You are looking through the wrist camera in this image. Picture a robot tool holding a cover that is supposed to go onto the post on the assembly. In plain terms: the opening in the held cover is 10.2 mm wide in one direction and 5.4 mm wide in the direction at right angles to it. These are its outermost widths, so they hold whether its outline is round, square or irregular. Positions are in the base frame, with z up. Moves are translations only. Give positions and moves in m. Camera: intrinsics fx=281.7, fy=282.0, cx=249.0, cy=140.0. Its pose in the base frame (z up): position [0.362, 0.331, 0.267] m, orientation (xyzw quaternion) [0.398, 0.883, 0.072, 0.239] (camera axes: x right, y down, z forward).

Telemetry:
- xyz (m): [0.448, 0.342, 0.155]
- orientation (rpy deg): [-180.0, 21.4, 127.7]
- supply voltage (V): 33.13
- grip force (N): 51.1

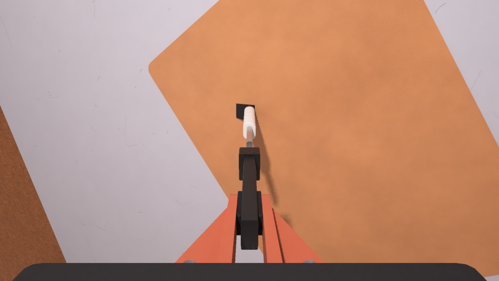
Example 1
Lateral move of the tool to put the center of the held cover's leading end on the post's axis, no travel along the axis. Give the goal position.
[0.448, 0.342, 0.155]
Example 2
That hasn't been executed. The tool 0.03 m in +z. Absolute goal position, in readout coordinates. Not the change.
[0.448, 0.342, 0.185]
